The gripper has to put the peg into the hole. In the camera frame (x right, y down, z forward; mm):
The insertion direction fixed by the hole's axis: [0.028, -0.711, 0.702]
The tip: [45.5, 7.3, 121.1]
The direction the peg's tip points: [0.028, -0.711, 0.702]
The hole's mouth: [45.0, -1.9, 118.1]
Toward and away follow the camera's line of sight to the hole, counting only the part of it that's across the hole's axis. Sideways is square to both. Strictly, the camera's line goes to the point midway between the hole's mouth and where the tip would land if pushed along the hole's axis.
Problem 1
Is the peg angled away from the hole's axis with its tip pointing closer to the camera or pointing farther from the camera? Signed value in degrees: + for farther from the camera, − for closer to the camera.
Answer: 0

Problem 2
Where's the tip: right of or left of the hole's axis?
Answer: Left

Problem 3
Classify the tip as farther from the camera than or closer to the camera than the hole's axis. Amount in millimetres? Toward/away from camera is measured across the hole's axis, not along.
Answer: Farther, 8 mm
